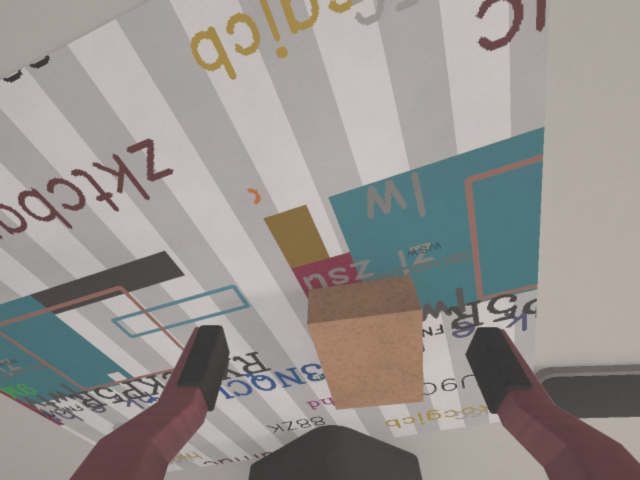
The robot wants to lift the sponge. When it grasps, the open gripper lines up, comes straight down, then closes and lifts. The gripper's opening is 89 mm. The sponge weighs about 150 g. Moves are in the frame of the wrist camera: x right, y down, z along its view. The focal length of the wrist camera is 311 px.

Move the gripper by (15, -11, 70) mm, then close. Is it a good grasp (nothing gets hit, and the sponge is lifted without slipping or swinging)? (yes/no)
no

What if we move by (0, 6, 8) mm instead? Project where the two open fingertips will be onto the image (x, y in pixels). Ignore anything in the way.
(233, 347) and (459, 349)

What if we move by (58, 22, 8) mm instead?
(381, 389) and (610, 391)

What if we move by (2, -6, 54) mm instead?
(259, 297) and (424, 298)

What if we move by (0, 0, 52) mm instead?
(256, 308) and (422, 309)

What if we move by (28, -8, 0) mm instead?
(302, 317) and (545, 319)

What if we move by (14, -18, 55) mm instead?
(283, 274) and (447, 275)
